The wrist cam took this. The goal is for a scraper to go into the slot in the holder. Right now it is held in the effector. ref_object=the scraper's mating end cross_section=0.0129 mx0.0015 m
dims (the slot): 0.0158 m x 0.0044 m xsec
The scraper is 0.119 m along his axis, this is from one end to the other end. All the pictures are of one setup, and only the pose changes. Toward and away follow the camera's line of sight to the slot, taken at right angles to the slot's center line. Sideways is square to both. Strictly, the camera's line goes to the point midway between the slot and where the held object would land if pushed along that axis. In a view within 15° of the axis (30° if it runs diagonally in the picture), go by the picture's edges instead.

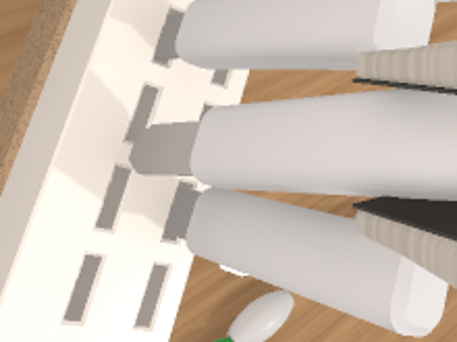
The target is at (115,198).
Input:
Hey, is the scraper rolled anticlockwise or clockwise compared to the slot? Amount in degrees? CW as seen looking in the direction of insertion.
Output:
Clockwise, 2°
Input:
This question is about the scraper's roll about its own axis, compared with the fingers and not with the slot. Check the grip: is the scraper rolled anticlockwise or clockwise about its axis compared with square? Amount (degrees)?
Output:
Clockwise, 24°

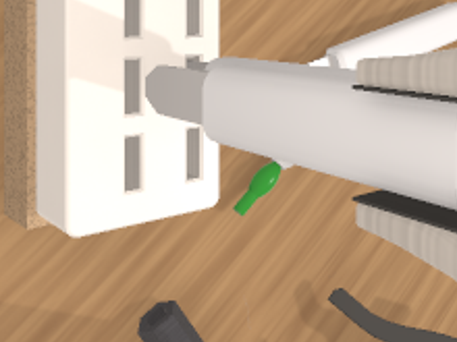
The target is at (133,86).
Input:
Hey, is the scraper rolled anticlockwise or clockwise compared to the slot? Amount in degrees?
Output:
0°
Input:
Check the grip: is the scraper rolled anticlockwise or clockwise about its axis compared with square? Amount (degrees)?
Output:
0°
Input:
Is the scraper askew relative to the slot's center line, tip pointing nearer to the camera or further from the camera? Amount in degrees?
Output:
0°

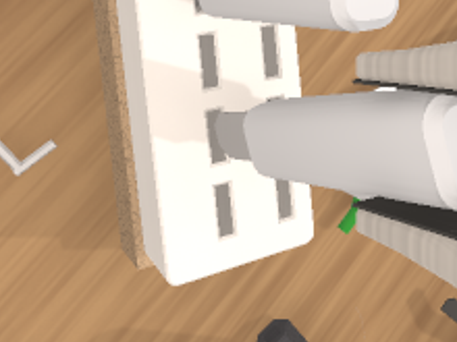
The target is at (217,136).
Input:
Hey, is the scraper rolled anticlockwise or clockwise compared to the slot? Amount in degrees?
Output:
Anticlockwise, 6°
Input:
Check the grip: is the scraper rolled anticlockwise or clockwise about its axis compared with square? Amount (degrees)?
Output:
Anticlockwise, 12°
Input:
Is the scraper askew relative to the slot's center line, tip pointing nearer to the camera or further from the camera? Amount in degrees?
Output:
Further, 6°

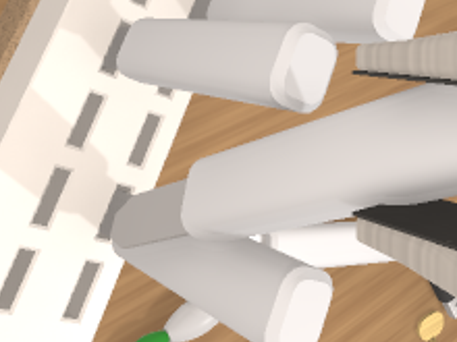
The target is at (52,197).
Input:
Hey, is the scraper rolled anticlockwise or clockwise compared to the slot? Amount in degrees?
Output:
0°
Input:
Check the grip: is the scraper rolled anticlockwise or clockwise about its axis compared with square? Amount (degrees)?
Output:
Clockwise, 25°

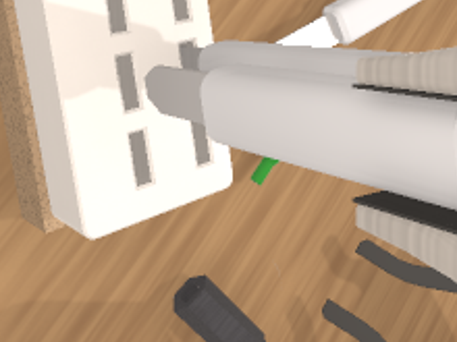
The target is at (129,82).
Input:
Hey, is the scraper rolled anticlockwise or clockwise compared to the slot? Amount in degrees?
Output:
0°
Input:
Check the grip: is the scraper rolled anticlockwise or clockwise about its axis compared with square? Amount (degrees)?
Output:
Anticlockwise, 9°
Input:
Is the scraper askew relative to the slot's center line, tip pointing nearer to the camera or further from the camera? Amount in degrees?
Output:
0°

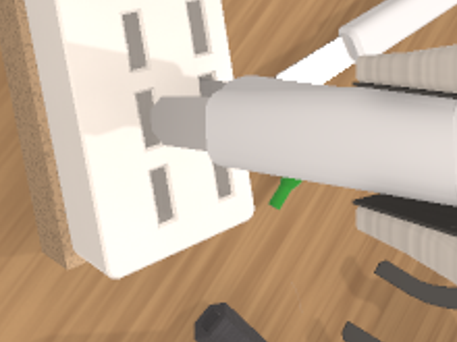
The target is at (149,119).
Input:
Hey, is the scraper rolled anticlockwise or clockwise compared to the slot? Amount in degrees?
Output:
Clockwise, 10°
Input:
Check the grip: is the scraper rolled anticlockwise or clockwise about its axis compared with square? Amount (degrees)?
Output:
0°
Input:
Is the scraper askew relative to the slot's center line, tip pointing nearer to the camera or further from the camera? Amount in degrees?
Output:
Further, 2°

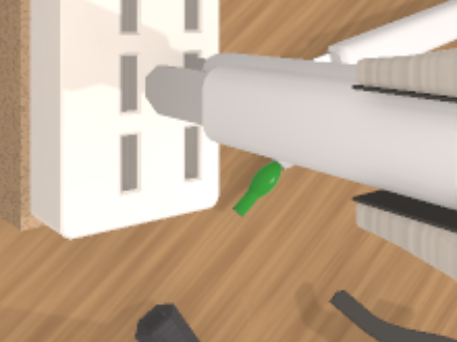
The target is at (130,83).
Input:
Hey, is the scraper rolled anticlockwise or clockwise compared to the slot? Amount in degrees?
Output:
0°
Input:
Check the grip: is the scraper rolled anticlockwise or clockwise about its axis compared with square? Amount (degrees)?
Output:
0°
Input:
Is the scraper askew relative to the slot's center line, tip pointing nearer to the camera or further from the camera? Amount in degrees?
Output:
0°

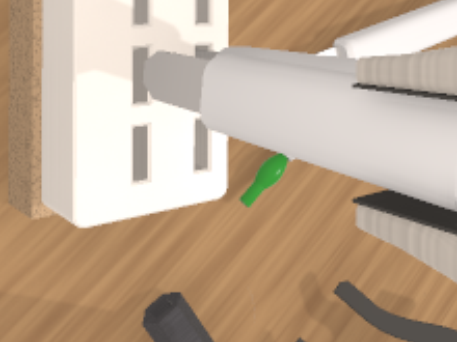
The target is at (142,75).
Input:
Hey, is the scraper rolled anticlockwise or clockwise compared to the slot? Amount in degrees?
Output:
Clockwise, 5°
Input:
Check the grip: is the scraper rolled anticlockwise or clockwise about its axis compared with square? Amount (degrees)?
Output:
Clockwise, 5°
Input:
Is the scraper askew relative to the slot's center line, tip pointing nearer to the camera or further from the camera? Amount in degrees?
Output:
Nearer, 1°
